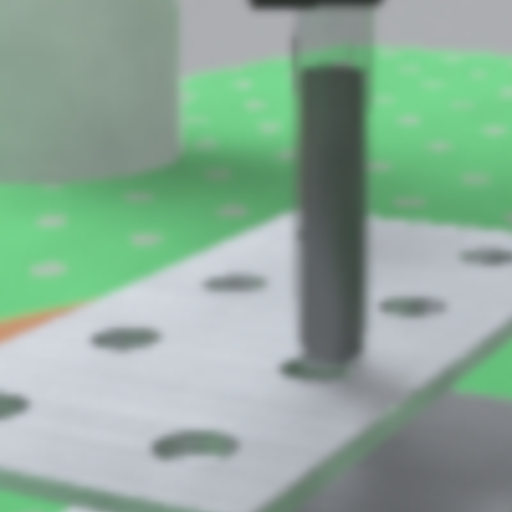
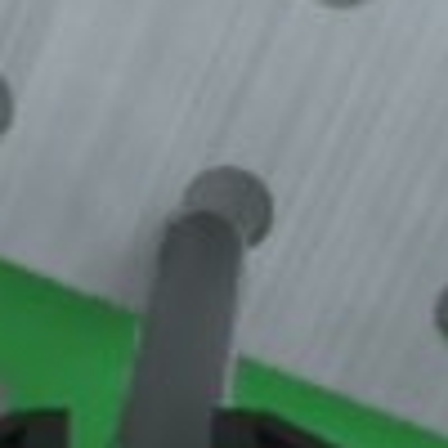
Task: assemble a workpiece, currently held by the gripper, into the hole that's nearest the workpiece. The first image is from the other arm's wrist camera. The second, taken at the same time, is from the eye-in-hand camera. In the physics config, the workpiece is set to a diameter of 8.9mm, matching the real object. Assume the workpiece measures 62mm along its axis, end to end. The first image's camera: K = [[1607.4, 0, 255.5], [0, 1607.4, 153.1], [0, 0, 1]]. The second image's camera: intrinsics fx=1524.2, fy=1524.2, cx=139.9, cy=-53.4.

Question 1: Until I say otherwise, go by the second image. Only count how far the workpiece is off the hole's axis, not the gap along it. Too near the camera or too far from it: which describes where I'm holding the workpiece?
Too far from it.
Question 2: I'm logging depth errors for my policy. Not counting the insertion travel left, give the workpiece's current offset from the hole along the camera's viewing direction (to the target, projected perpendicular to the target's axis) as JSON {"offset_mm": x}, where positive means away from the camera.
{"offset_mm": 2}
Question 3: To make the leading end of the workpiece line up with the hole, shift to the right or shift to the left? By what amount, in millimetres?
right, 2 mm
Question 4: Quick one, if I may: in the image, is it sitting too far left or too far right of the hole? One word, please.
left
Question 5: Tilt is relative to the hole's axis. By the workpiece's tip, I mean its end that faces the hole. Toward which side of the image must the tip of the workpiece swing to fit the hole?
Left
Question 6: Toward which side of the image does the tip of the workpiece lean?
Right
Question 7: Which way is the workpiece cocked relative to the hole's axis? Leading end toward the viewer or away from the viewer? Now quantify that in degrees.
toward, 1.5°
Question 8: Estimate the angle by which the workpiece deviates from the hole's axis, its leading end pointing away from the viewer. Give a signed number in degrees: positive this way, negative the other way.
-1.5
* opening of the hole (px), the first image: (317, 367)
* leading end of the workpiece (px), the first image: (332, 357)
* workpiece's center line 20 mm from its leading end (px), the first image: (332, 198)
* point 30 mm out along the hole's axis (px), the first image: (311, 123)
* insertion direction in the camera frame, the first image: [0.03, 0.98, 0.20]
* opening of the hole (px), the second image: (226, 211)
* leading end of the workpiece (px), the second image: (204, 239)
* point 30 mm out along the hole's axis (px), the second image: (232, 363)
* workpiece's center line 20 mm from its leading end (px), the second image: (185, 343)
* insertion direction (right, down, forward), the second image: [0.04, -0.24, 0.97]
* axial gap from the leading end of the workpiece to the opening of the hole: 2 mm
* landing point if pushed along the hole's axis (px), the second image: (204, 230)
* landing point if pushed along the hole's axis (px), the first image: (333, 374)
